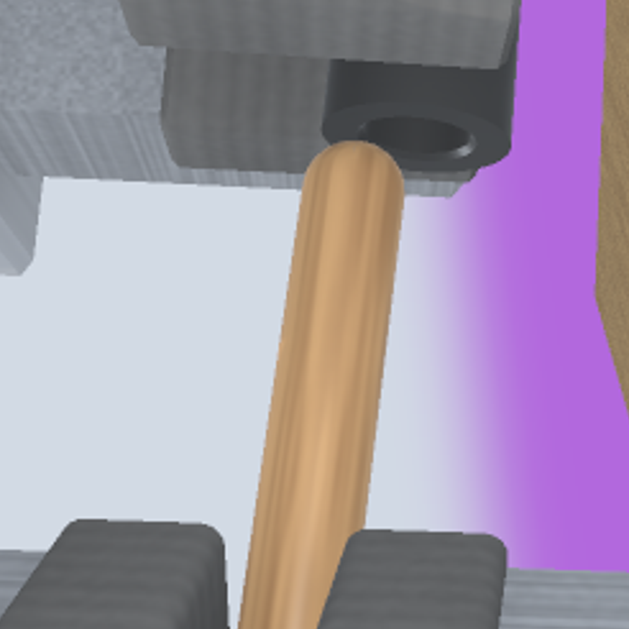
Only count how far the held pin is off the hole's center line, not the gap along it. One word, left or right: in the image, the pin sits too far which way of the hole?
left
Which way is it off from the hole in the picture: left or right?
Left
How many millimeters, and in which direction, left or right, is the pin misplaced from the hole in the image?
3.2 mm, left
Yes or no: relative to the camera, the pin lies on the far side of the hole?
No
